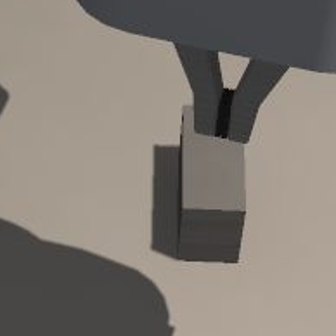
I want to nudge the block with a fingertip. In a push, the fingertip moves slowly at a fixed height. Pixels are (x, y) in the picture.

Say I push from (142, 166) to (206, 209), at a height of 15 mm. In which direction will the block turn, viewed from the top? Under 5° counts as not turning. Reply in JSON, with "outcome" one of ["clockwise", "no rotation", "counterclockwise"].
{"outcome": "counterclockwise"}
